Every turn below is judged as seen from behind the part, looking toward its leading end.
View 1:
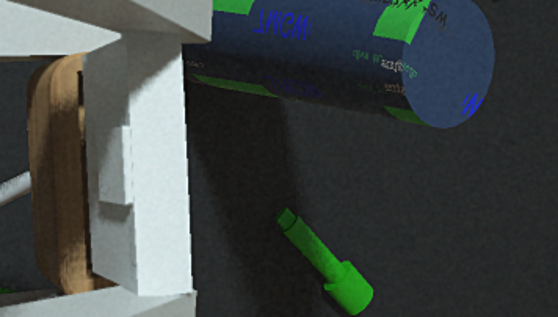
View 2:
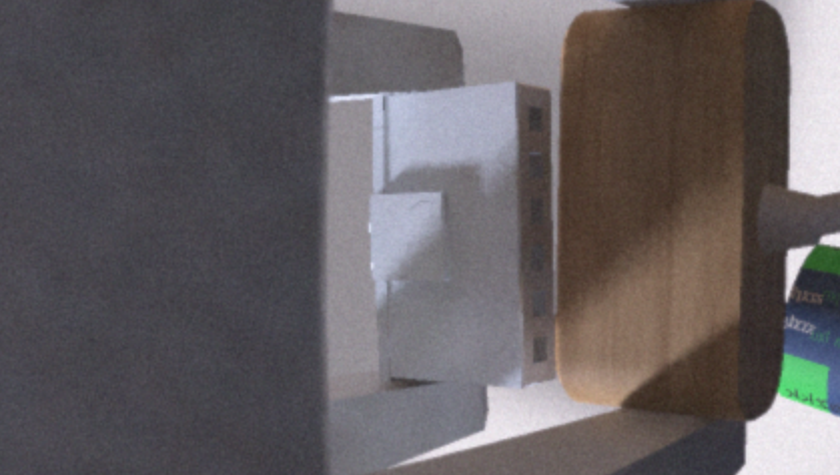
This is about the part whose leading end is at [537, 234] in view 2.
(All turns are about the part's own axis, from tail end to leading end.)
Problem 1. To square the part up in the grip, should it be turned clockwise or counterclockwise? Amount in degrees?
Clockwise, 6°
